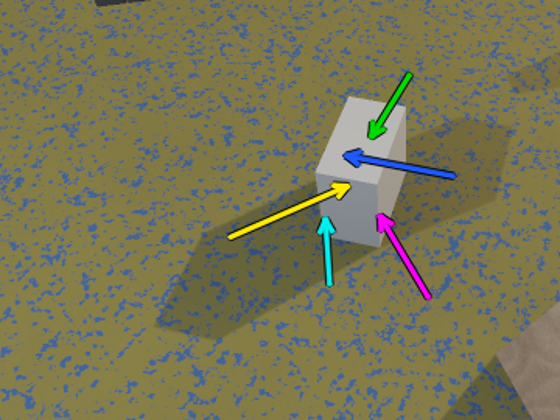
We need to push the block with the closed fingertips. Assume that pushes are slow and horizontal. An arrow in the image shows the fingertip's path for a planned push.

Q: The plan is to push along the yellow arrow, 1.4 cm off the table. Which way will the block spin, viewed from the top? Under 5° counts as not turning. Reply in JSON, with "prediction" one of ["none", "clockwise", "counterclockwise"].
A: {"prediction": "counterclockwise"}
